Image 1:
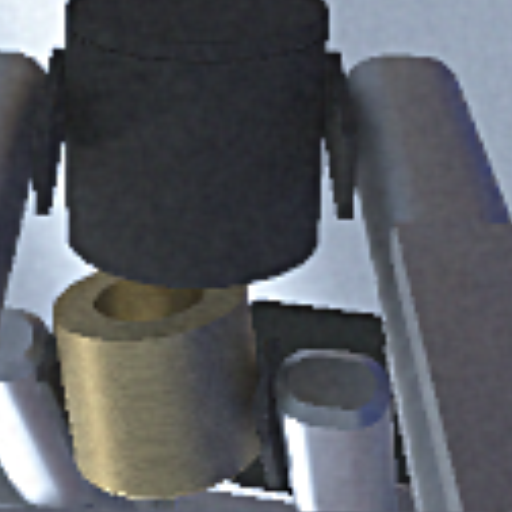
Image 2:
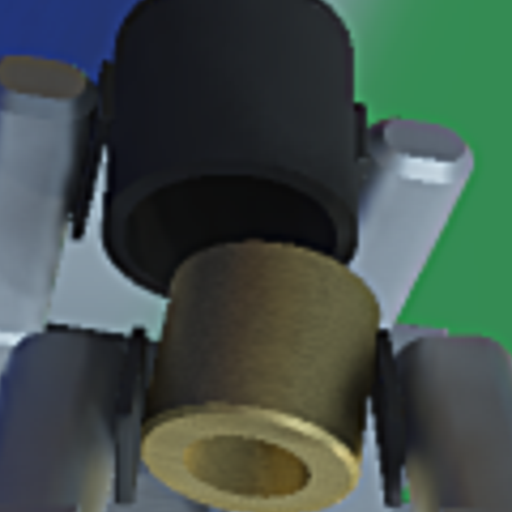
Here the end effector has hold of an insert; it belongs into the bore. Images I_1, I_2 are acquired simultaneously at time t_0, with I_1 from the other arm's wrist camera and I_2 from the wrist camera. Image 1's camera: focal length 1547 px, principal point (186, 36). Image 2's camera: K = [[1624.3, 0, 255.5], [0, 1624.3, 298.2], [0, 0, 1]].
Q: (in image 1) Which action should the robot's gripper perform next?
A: Swing the insert's tail end 8° left and 2° away from the camera, pivoting on its leading end. Move the insert 4.8 mm right and 1.6 mm towards the camera. Then slide it straight in.
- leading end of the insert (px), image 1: (149, 296)
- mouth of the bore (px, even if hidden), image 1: (192, 232)
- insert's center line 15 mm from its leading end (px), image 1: (166, 413)
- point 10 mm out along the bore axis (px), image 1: (191, 313)
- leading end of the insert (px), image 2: (275, 304)
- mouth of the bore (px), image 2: (229, 239)
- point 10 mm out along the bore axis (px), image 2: (228, 316)
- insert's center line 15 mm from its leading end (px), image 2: (253, 427)
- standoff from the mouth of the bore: 8.6 mm
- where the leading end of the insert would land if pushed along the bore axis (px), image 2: (275, 238)
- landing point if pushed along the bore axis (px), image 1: (150, 226)
